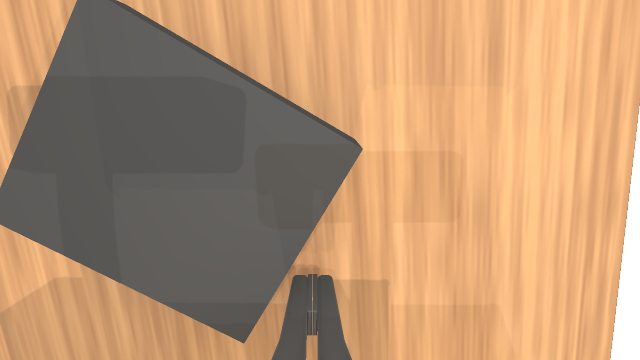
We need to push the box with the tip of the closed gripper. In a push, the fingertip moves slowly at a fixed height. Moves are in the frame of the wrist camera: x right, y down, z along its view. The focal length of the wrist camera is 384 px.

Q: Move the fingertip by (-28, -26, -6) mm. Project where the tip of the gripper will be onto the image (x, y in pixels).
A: (234, 216)

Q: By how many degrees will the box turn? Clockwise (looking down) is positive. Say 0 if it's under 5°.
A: 0
